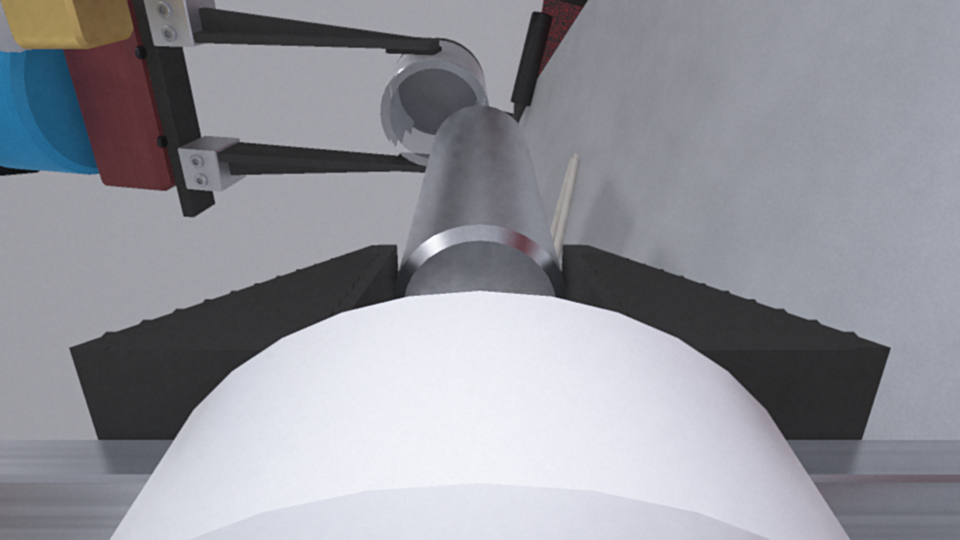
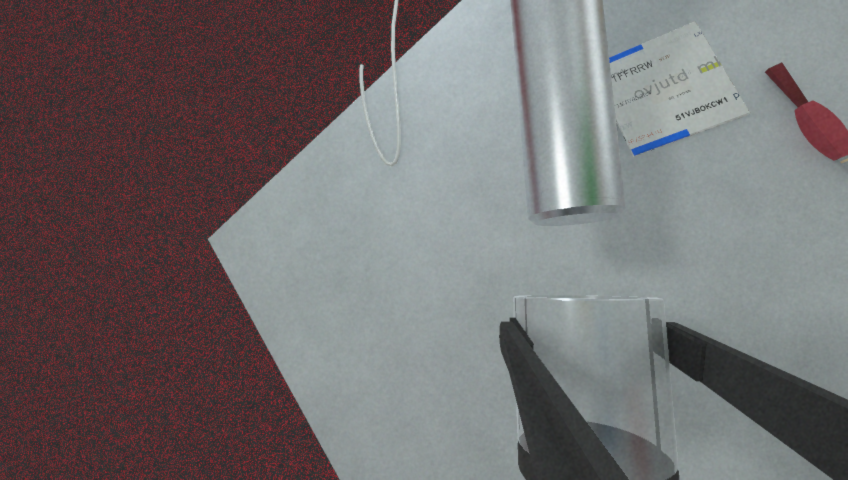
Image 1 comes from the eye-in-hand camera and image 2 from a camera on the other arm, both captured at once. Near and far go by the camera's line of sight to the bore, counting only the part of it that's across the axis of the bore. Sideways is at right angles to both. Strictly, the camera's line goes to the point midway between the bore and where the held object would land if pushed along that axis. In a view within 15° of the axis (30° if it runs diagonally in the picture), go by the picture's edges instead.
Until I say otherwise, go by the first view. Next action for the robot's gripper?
Swing the held cylinder's back end 3° to the far side, pivoting on its tip. Move the held cylinder 15 mm left and 5 mm to the near side. Then push it straight in.
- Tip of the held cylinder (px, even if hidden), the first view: (480, 151)
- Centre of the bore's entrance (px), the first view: (435, 115)
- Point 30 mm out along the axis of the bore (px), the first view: (431, 140)
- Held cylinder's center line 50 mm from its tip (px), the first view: (480, 203)
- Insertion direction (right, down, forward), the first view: [-0.03, -0.47, 0.88]
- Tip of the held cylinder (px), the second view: (574, 220)
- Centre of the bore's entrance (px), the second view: (582, 296)
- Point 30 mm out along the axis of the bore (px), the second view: (576, 194)
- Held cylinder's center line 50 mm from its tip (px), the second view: (561, 80)
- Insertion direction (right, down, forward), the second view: [0.00, 0.99, -0.13]
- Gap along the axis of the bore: 25 mm
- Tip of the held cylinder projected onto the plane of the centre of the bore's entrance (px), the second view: (578, 295)
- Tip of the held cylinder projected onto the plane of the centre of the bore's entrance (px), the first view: (477, 130)
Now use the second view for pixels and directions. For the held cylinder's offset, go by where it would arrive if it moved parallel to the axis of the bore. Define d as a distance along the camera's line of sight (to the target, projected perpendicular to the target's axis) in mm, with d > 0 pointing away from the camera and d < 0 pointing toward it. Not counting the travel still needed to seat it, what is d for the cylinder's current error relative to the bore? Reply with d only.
16
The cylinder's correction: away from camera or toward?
Toward the camera.
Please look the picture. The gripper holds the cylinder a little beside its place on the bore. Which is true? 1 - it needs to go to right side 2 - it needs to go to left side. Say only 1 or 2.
1
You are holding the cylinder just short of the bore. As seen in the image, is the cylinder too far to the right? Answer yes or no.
No
